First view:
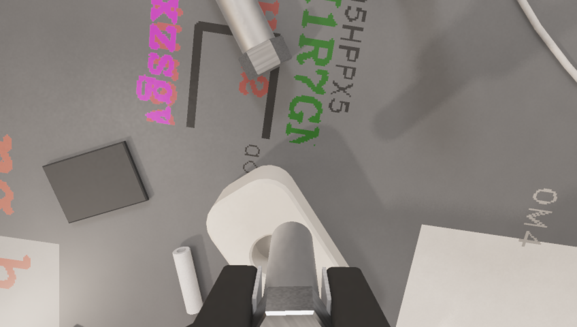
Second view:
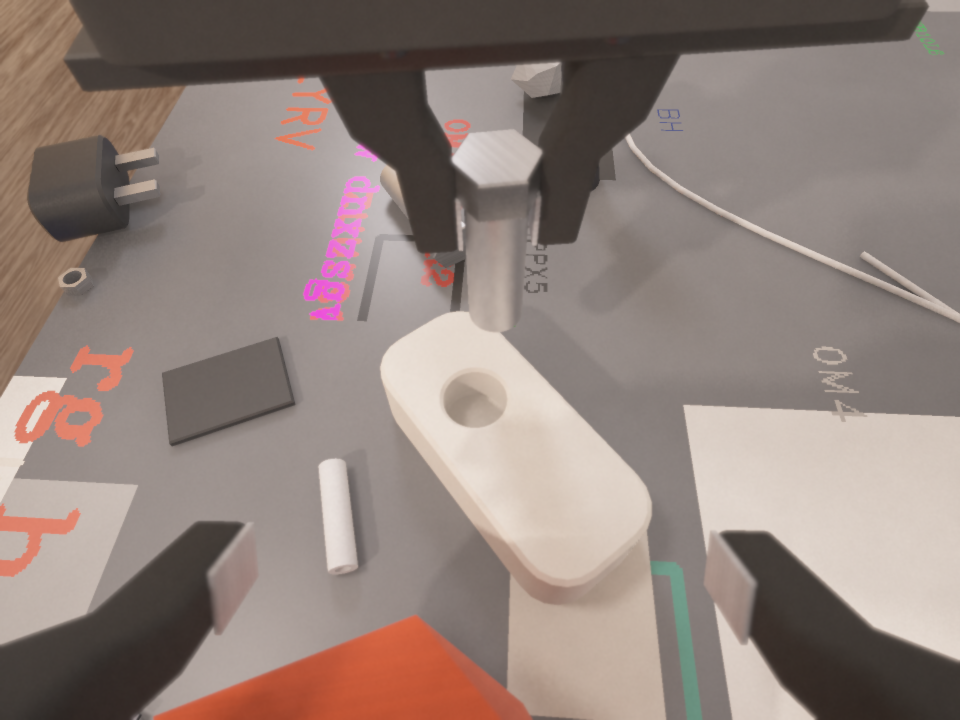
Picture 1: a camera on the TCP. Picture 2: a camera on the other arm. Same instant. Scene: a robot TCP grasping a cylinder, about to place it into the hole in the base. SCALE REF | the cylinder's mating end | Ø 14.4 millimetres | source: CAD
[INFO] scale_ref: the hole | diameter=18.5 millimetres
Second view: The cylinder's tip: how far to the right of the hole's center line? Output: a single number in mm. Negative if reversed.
6.0
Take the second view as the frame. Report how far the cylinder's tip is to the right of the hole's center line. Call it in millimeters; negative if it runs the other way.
6.0
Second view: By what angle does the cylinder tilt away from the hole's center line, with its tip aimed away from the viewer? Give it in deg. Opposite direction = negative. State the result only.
0
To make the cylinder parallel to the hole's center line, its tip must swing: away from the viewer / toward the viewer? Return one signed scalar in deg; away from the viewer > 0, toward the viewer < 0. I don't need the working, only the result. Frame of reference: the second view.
0
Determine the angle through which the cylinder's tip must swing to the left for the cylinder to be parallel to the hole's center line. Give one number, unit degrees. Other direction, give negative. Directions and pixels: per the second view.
0
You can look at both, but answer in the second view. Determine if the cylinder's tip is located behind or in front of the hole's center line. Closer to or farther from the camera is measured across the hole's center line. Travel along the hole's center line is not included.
behind
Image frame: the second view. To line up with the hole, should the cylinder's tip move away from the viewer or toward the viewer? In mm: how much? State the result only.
toward, 16.5 mm
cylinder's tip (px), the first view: [291, 240]
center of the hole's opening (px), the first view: [273, 256]
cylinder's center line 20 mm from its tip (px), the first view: [291, 271]
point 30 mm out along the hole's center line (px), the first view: [269, 301]
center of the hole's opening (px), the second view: [475, 397]
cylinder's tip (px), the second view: [495, 311]
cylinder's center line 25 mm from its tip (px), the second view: [496, 245]
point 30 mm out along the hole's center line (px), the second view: [472, 335]
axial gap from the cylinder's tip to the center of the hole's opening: 18.5 mm
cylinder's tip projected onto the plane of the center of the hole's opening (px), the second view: [494, 349]
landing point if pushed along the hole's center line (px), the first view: [292, 220]
